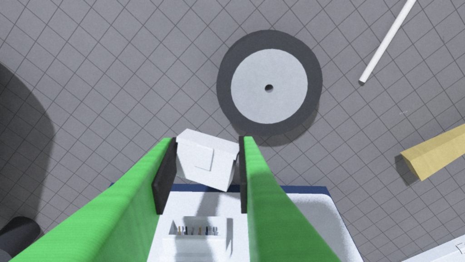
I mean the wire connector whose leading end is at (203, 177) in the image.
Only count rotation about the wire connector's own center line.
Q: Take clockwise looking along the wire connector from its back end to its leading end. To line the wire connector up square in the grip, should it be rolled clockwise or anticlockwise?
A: anticlockwise

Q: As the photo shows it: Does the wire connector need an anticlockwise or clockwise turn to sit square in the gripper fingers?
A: anticlockwise

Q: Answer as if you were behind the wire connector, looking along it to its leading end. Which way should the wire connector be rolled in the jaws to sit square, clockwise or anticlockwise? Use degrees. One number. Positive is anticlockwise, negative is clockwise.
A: 15

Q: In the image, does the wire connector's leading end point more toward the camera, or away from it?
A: away

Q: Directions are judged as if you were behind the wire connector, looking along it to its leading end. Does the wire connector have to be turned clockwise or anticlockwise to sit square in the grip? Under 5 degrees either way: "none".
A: anticlockwise
